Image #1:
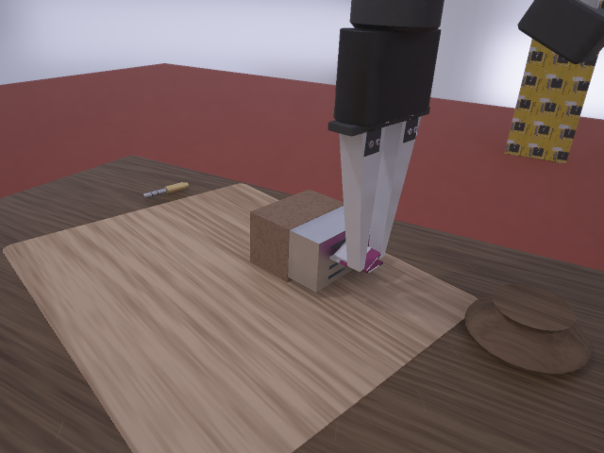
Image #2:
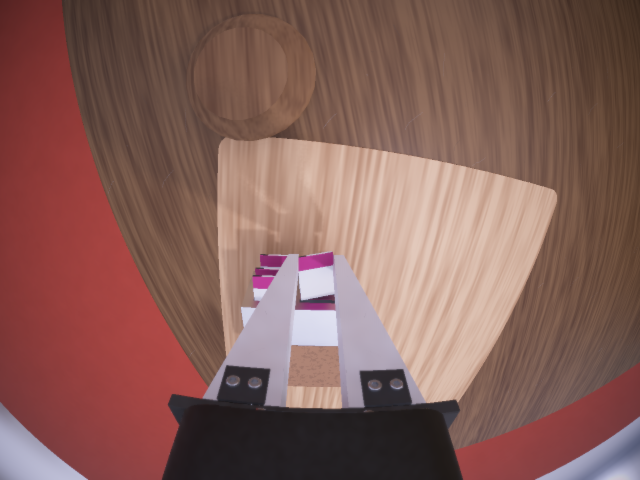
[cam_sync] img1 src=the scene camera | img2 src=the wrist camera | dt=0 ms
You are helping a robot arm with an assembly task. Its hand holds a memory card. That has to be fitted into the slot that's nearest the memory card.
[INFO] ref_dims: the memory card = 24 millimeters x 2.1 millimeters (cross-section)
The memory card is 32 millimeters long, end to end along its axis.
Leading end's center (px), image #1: (341, 247)
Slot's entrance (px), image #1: (340, 243)
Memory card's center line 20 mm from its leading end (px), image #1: (361, 256)
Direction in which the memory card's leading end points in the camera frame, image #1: [-0.79, -0.36, 0.50]
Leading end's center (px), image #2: (317, 296)
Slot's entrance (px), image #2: (317, 301)
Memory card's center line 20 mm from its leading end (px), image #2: (316, 270)
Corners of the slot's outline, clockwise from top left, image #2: (299, 299), (336, 300), (336, 303), (299, 302)
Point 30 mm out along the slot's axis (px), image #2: (319, 263)
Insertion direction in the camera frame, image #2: [-0.03, 0.90, 0.43]
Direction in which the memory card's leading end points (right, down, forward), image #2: [0.06, 0.93, 0.36]
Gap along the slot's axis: 2 mm
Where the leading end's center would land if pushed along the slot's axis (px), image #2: (317, 298)
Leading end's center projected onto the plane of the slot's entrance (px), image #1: (339, 246)

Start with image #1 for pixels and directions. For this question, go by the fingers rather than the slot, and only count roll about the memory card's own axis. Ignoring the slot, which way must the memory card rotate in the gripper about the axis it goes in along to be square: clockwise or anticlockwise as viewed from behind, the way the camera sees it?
clockwise

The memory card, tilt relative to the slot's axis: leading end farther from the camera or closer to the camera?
Closer

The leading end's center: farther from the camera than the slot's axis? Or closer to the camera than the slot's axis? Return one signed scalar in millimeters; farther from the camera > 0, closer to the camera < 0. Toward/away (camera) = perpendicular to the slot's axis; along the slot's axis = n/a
2

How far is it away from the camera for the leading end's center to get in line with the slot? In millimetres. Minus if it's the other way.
-2

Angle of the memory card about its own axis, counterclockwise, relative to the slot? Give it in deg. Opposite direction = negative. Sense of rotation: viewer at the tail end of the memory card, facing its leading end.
16

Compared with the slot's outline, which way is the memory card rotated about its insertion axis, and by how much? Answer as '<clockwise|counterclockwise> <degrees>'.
counterclockwise 16

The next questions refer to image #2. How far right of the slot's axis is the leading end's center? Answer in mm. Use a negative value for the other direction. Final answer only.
0

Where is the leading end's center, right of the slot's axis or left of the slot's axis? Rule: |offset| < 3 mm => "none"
none
